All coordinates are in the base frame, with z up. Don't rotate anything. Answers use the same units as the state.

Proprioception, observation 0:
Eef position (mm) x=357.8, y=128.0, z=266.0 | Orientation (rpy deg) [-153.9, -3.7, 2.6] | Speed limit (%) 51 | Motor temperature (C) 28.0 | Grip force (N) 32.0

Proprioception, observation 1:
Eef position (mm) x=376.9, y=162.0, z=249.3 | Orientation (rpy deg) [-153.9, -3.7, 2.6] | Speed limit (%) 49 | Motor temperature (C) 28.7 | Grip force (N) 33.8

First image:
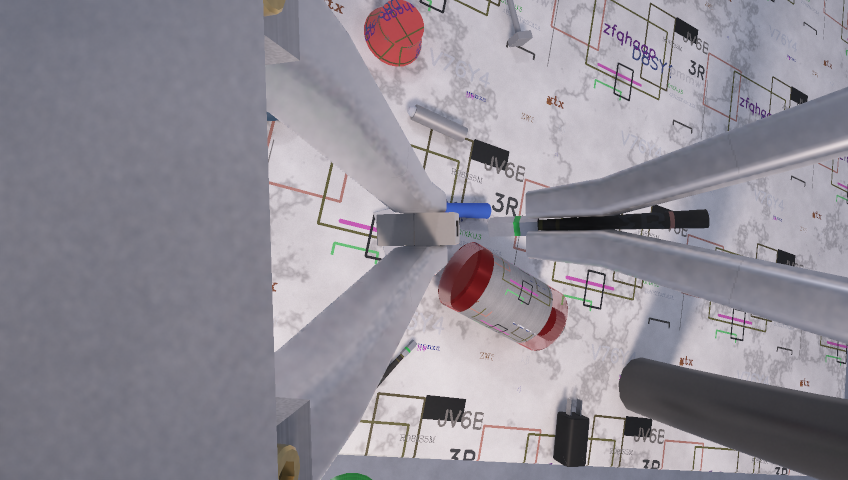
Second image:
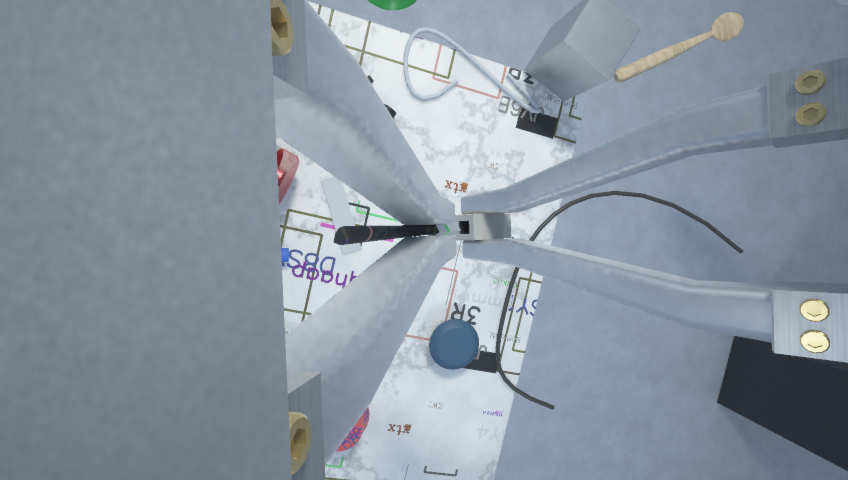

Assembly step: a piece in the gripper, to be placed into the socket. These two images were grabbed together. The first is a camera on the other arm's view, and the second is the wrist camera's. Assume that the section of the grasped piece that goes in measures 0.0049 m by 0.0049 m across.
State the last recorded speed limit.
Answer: 49%
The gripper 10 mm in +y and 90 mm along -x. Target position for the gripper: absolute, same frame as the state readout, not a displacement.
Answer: x=286.9, y=172.0, z=249.3
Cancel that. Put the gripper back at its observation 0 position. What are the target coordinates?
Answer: x=357.8, y=128.0, z=266.0
